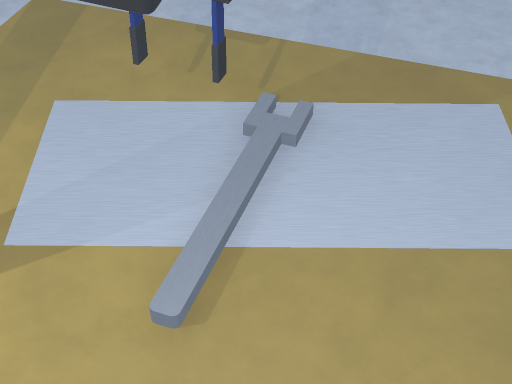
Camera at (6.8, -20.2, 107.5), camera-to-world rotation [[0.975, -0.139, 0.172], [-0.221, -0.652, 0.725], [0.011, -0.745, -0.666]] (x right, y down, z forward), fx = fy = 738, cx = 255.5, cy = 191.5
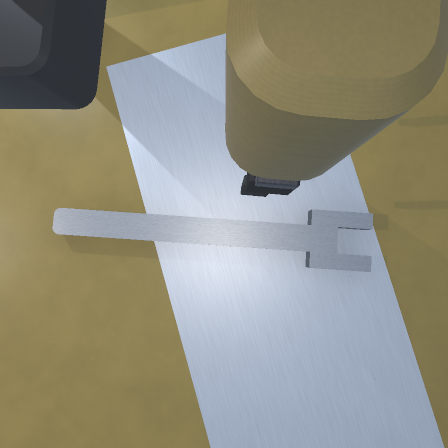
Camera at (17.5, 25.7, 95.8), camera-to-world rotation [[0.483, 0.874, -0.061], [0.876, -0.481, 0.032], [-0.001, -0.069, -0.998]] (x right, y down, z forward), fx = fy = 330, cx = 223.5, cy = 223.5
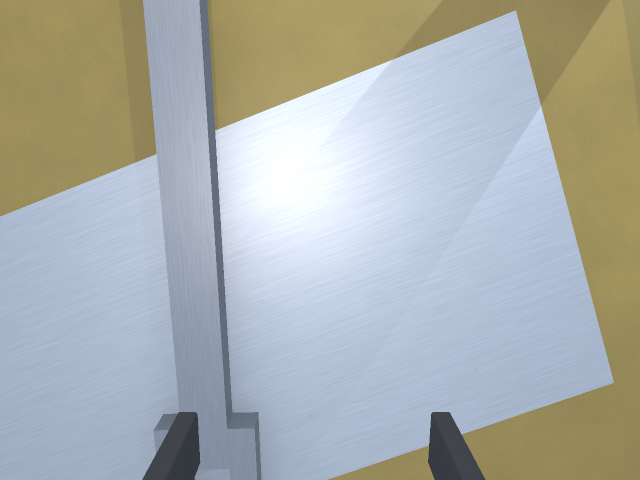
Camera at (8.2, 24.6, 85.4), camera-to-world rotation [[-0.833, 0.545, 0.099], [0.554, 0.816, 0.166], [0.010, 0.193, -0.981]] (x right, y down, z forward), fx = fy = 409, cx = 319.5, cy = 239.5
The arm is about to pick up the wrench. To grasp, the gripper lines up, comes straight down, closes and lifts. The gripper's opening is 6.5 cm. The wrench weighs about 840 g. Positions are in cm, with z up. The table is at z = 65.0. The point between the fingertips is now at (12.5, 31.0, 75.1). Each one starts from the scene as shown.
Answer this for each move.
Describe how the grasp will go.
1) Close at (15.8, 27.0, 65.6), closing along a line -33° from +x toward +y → It's held firmly, and lifts cleanly.
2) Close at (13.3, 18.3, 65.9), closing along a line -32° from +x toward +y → It swings in the fingers, since they grip too far from its center of mass.
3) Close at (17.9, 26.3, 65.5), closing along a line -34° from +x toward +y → It's held firmly, and lifts cleanly.
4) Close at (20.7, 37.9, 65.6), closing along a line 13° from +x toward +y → It swings in the fingers, since they grip too far from its center of mass.
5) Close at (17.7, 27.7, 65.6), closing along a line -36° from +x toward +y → It's held firmly, and lifts cleanly.
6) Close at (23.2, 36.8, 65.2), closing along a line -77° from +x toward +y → A finger hits the wrench on the way in.
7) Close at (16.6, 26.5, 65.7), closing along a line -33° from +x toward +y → It's held firmly, and lifts cleanly.
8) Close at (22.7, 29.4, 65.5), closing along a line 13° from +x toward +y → A finger hits the wrench on the way in.
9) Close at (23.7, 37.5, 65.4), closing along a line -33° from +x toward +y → It swings in the fingers, since they grip too far from its center of mass.
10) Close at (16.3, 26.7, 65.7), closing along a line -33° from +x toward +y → It's held firmly, and lifts cleanly.
